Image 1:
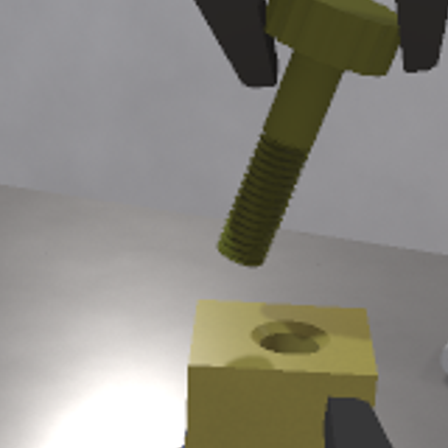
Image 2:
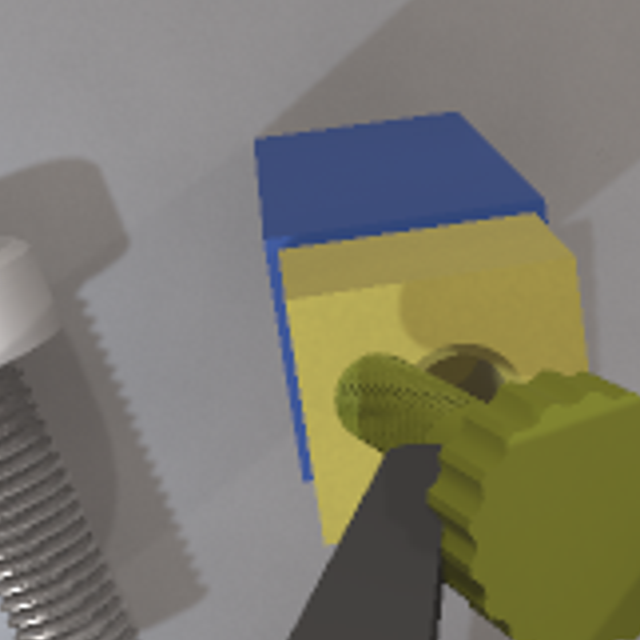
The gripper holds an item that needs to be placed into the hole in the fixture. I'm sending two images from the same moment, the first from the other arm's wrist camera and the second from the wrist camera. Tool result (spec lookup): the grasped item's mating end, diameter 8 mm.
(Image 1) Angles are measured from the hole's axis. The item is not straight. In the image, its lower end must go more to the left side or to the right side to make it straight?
right
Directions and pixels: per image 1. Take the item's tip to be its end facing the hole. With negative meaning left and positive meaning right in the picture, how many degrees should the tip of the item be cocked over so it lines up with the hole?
17.5°
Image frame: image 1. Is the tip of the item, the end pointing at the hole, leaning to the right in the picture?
No
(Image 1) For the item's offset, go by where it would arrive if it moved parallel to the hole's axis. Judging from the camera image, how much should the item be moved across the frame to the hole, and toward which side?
8 mm toward the right
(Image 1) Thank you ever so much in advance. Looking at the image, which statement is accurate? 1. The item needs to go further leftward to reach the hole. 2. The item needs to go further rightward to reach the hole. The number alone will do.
2
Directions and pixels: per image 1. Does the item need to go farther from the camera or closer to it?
Closer to the camera, by 5 mm.
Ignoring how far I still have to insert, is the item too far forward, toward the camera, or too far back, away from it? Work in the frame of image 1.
It's too far back.
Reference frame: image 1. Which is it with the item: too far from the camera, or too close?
Too far from the camera, 5 mm.
